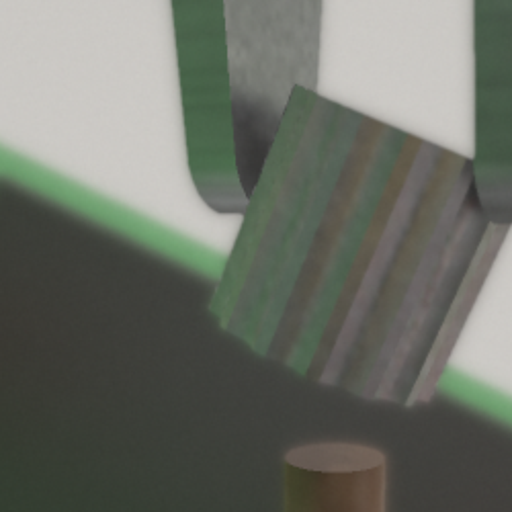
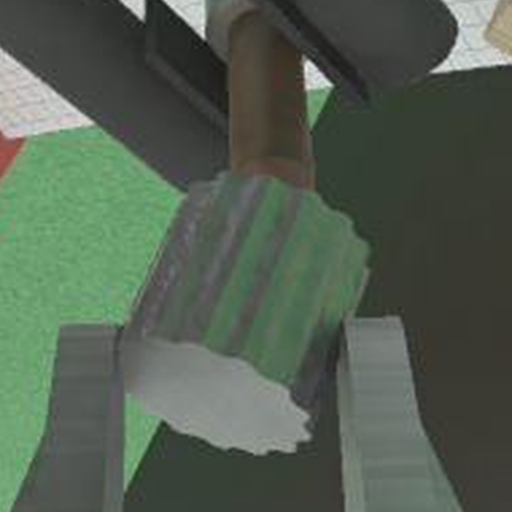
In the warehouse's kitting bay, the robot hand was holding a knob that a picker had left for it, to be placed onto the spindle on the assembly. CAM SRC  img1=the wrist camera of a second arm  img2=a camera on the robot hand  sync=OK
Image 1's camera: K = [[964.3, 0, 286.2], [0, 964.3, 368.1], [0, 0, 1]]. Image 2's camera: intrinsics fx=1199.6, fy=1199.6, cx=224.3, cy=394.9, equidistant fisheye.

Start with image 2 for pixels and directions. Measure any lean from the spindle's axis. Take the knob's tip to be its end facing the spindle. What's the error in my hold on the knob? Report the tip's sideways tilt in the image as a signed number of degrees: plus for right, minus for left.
21°

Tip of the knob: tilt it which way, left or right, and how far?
21° to the left

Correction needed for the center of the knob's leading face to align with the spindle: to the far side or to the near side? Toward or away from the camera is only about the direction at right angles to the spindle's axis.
Far side

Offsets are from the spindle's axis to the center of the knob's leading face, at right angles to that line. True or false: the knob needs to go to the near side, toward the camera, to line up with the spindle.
False

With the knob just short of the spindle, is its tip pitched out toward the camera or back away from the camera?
Out toward the camera

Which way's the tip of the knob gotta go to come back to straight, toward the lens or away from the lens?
Away
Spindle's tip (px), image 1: x=334, y=456
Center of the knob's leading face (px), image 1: x=320, y=349
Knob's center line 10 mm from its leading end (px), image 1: x=378, y=213
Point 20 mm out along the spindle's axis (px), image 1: x=337, y=175
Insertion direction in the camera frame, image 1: [0.00, 0.98, 0.20]
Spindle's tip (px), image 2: x=273, y=187
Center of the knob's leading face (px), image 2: x=274, y=238
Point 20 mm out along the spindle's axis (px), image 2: x=283, y=370
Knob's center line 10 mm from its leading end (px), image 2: x=233, y=338
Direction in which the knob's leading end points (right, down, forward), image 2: [0.34, -0.84, 0.42]
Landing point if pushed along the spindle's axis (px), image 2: x=270, y=168
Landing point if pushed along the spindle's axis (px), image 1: x=319, y=465

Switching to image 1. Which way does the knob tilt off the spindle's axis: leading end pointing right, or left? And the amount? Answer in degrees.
22 degrees left

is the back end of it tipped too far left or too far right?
right

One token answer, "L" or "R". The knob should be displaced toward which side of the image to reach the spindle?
R

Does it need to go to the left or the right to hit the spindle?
right
